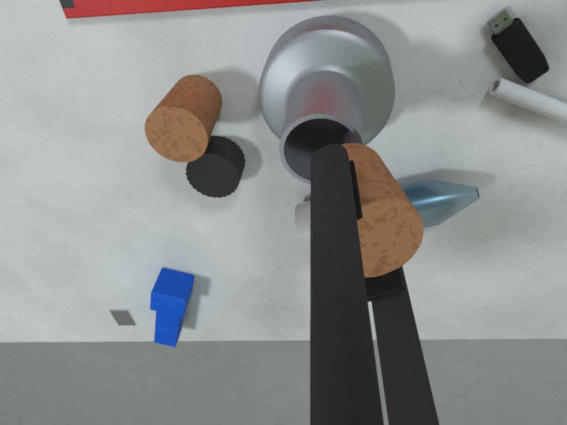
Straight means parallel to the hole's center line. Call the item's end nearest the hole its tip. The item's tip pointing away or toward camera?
away
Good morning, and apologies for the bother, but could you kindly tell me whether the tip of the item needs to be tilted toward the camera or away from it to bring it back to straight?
Toward
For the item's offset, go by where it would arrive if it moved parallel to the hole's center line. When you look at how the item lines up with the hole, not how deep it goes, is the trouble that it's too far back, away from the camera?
Yes
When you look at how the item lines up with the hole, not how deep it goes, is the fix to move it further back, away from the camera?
No
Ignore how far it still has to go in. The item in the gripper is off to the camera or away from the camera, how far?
Away from the camera, 2.4 mm.
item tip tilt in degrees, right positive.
-10.7
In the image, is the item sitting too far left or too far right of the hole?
Right
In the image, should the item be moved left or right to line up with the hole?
Left
